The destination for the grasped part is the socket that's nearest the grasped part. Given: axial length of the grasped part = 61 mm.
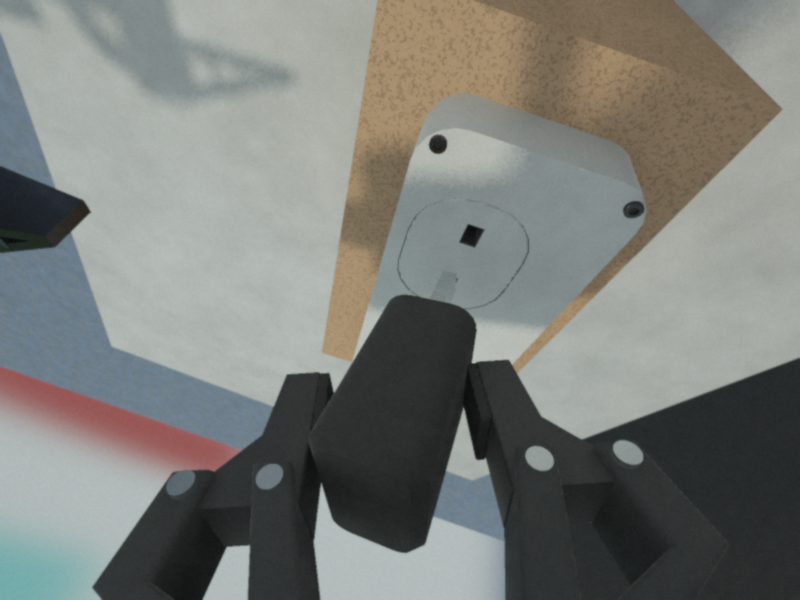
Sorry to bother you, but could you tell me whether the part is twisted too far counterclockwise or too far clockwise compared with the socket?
Counterclockwise
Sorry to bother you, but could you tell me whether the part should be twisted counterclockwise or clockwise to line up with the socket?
Clockwise
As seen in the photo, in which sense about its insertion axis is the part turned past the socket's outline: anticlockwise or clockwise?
anticlockwise
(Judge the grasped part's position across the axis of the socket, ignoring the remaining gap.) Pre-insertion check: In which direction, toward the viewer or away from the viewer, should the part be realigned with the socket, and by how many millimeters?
Toward the viewer, 5.7 mm
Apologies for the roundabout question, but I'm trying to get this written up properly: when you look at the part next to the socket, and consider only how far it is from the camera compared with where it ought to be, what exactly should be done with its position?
Move it closer to the camera
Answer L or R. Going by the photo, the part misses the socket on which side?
L
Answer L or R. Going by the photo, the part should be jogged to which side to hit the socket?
R
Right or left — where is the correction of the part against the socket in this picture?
Right
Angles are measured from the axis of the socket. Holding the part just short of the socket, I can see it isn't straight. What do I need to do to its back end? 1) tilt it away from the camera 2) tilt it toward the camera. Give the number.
1
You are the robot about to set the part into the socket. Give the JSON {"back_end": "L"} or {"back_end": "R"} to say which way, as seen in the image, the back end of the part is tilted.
{"back_end": "L"}
